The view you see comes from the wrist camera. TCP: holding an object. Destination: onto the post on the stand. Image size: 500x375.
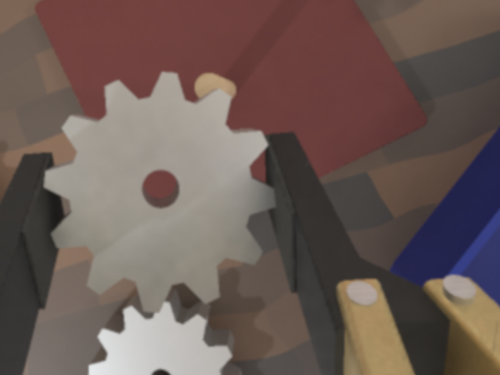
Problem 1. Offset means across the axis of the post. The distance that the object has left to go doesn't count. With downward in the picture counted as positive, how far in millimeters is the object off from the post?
+24.6 mm

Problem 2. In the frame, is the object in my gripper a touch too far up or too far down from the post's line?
down

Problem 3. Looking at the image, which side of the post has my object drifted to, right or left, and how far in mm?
Left, 12.4 mm

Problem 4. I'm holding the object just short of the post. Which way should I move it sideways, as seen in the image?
Right.

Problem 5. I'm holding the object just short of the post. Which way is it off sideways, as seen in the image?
Left.

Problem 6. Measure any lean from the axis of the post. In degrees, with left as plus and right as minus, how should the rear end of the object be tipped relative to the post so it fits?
+12°

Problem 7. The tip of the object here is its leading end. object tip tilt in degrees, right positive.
-12

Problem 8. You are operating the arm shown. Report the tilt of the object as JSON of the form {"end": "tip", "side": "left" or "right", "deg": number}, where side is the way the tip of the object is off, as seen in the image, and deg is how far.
{"end": "tip", "side": "left", "deg": 12}
